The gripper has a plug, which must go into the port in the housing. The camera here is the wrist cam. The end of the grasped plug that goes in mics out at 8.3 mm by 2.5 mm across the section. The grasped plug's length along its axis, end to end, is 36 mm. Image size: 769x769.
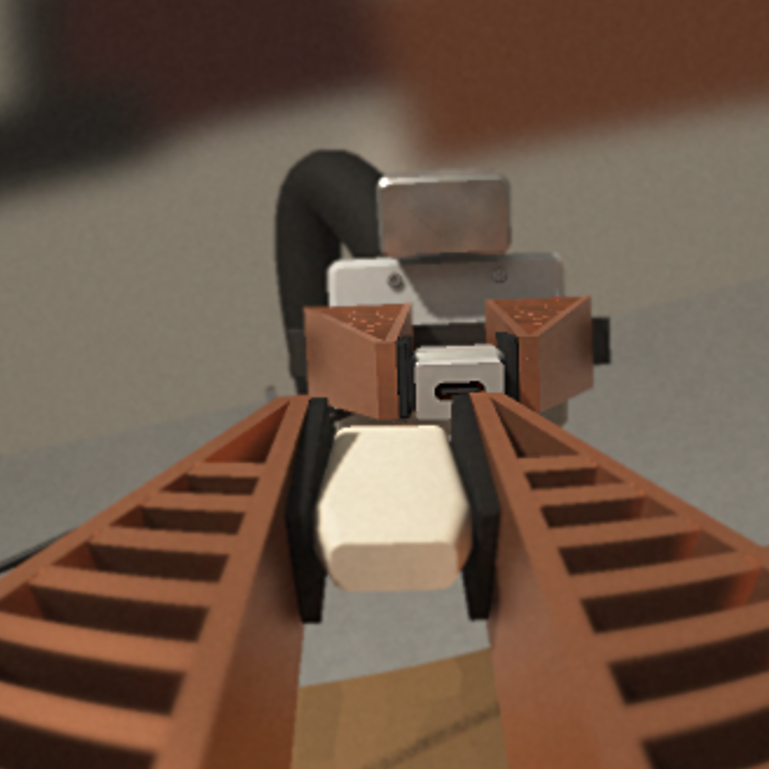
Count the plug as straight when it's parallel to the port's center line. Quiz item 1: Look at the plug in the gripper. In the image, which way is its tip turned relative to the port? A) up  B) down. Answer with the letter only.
A
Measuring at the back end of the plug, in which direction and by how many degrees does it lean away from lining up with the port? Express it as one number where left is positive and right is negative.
-5°
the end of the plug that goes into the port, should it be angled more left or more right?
right
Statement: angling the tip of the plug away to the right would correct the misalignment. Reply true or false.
true
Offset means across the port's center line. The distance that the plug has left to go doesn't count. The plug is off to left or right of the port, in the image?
Left
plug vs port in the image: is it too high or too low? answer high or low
low
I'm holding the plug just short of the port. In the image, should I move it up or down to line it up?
up
